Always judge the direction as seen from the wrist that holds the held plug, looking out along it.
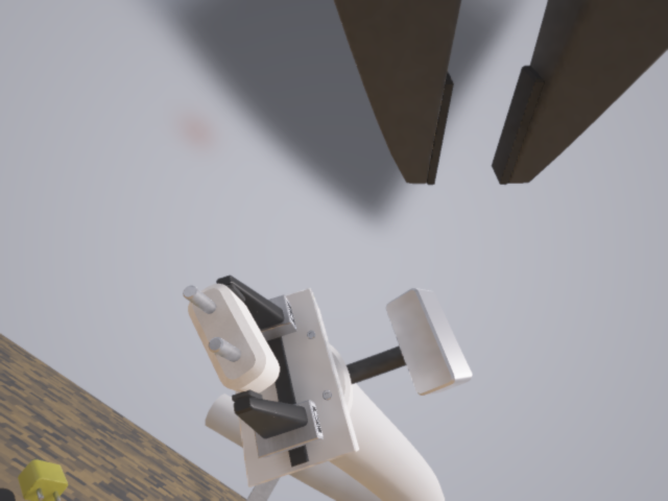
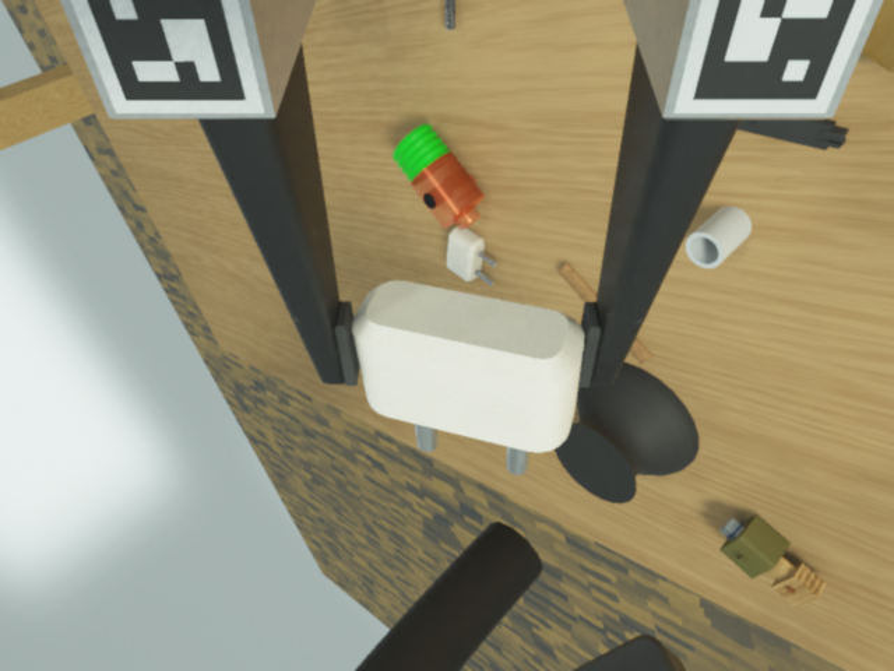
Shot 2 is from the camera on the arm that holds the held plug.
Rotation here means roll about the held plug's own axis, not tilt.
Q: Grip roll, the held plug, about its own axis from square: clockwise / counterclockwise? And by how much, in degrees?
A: 17° clockwise
